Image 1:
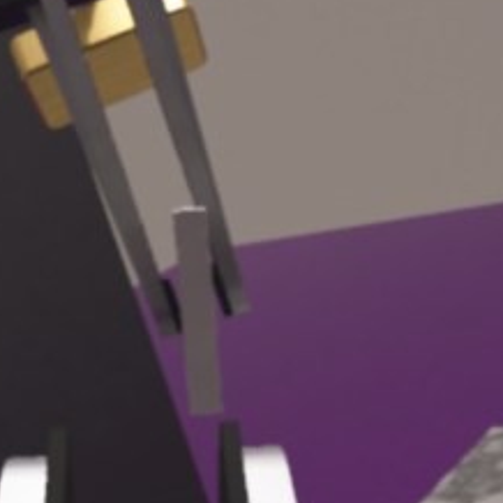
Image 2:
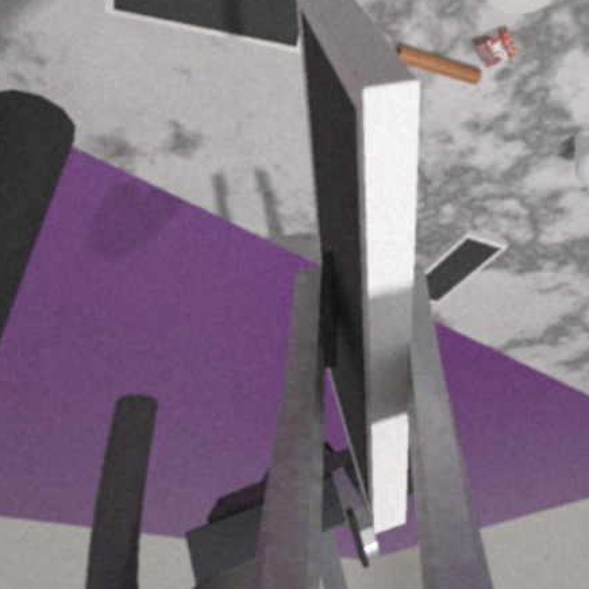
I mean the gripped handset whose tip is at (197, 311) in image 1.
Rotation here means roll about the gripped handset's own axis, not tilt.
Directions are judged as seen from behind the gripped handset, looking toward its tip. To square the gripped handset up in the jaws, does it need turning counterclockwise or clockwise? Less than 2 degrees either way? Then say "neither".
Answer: clockwise
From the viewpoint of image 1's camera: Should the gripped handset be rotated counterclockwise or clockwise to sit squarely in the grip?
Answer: counterclockwise
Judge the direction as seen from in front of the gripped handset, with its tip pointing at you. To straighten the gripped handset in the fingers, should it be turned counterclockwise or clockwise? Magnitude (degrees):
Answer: counterclockwise, 14 degrees
